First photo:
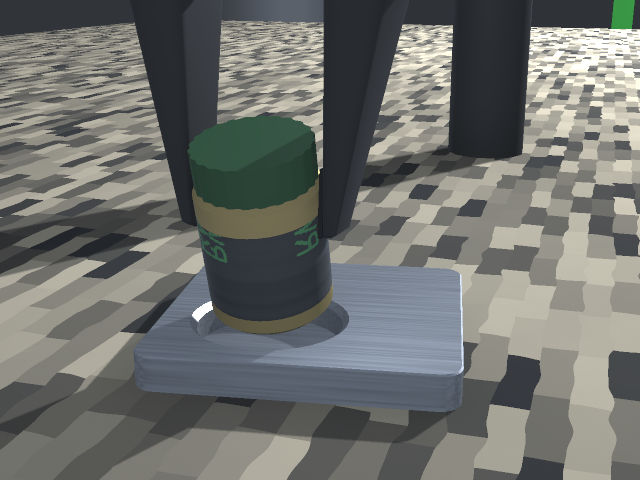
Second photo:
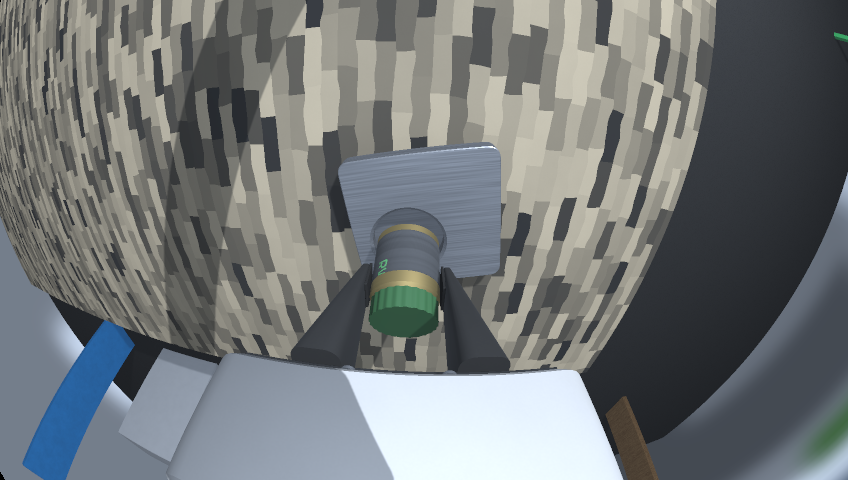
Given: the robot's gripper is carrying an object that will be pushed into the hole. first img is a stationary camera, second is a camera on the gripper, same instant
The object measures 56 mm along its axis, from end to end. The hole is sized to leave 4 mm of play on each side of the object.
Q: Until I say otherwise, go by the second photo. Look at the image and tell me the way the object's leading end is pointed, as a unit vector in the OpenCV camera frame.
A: [0.00, -0.73, 0.68]

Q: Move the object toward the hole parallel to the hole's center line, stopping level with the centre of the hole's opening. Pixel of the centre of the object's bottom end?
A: [408, 239]

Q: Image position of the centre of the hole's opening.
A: [408, 242]

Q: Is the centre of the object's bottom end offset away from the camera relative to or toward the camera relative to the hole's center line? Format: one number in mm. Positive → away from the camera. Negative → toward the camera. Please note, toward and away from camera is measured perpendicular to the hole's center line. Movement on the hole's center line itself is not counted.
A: -2.5

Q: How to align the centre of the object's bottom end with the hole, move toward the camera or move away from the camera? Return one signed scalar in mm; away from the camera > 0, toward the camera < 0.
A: 2.5

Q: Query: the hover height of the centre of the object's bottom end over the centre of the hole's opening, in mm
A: 4.8 mm

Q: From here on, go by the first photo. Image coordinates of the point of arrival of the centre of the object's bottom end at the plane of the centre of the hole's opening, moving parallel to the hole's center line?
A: [273, 315]

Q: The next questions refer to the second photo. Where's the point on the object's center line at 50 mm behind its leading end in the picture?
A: [404, 313]

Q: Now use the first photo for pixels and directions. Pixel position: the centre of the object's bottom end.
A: [273, 301]

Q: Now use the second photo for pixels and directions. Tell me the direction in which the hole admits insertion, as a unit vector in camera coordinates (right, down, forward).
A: [-0.02, -0.52, 0.85]

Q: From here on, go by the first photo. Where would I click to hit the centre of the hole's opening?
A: [269, 317]

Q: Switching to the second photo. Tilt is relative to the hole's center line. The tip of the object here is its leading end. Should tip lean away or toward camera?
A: away

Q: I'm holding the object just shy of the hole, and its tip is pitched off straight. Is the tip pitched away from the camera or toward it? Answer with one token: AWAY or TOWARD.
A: TOWARD

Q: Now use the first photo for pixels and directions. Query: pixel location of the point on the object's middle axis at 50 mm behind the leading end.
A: [254, 161]

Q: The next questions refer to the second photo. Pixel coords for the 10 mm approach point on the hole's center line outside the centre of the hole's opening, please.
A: [407, 251]

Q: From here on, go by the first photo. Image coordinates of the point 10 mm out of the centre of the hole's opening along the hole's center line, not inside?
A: [269, 288]

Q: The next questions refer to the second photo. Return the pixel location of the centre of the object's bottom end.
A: [408, 243]

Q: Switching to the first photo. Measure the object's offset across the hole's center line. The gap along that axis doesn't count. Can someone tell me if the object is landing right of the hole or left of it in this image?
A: It's landing right of it.

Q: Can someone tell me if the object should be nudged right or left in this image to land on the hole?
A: It should be nudged left.
